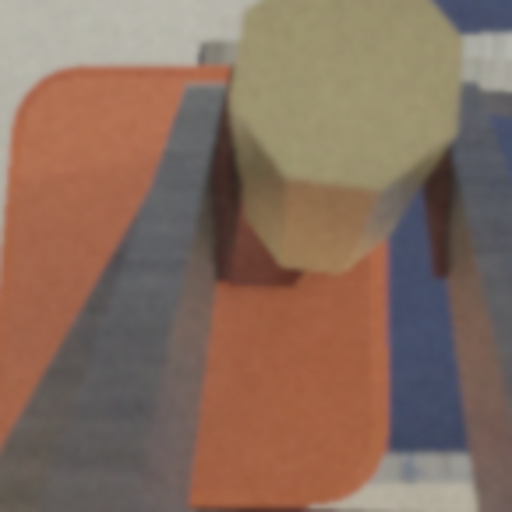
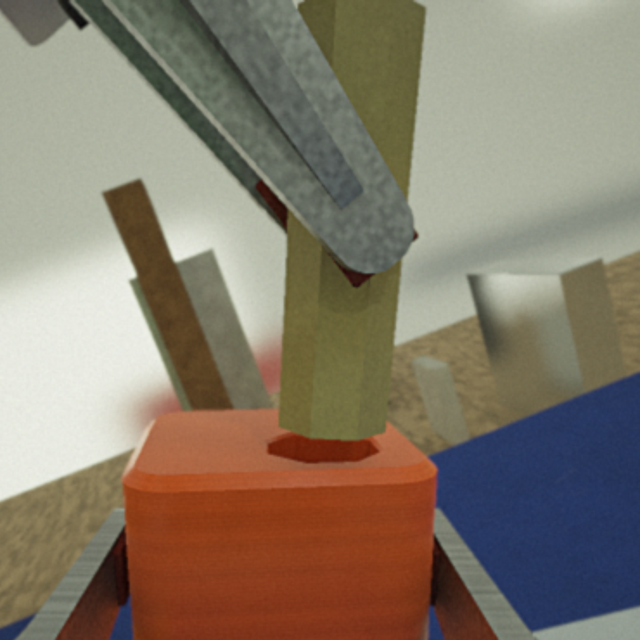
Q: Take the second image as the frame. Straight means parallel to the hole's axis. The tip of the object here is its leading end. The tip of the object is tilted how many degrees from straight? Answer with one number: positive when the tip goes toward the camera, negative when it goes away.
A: -2°
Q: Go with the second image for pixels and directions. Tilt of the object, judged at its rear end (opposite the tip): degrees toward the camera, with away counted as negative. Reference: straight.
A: 2°
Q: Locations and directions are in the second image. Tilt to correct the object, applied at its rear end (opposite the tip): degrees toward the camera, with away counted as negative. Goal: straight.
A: -2°
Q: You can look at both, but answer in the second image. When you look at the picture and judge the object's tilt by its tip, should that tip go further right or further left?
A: The tip should go further right.
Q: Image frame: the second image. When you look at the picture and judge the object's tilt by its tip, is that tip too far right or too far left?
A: The tip is too far left.
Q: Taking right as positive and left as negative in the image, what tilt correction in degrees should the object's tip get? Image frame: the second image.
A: 3°
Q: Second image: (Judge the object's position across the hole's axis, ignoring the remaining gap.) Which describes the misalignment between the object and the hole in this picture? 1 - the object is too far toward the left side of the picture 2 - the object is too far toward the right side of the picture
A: 2
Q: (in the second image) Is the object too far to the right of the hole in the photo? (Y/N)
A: Y
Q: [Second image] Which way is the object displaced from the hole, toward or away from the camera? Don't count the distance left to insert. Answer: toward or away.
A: toward
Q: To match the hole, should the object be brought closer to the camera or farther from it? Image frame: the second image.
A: Farther
